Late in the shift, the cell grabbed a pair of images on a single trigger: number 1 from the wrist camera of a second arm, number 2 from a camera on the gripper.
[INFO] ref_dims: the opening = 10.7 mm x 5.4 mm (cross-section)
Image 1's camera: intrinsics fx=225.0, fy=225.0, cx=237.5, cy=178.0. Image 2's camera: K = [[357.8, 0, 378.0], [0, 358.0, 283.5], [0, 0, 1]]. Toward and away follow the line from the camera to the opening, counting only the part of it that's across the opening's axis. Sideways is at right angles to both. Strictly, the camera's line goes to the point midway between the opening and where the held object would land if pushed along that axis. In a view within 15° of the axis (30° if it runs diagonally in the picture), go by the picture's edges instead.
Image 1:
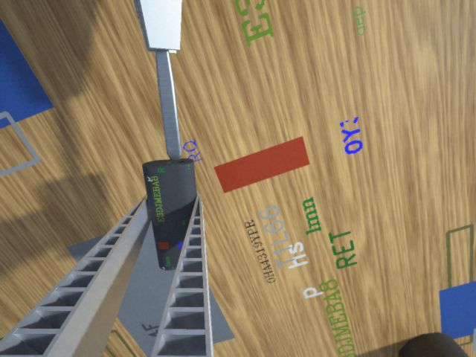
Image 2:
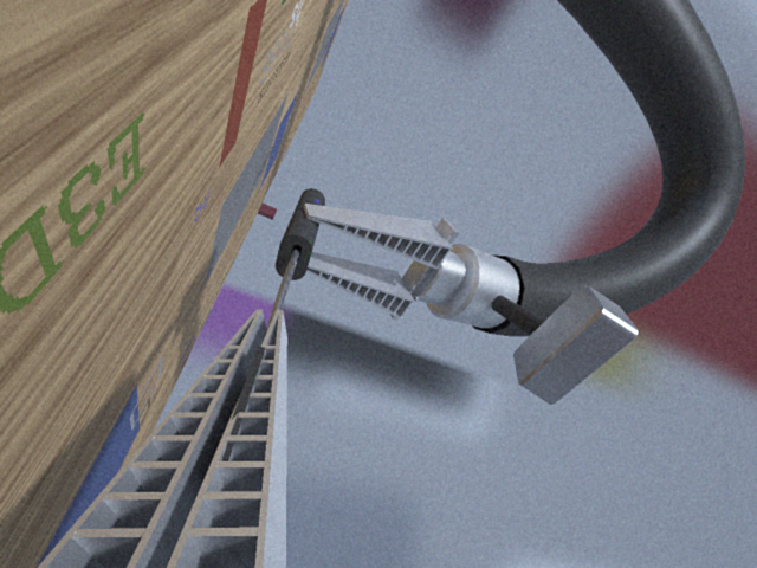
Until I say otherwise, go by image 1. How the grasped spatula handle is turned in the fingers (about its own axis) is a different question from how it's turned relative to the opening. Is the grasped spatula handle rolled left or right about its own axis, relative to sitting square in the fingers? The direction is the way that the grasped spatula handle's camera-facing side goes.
Left
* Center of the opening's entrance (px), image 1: (175, 162)
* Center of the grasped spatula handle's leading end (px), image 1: (175, 159)
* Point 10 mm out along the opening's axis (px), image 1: (173, 146)
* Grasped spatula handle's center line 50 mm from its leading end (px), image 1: (164, 70)
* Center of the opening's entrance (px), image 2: (296, 252)
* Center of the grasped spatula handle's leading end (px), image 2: (295, 254)
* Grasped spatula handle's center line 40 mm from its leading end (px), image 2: (281, 296)
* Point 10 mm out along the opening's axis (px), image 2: (292, 261)
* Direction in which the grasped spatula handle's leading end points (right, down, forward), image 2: [-0.02, -0.57, 0.82]
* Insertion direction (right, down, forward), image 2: [-0.02, -0.57, 0.82]
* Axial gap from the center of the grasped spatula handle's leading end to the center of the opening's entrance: 2 mm
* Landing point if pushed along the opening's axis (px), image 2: (296, 252)
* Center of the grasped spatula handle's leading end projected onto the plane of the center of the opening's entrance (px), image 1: (175, 162)
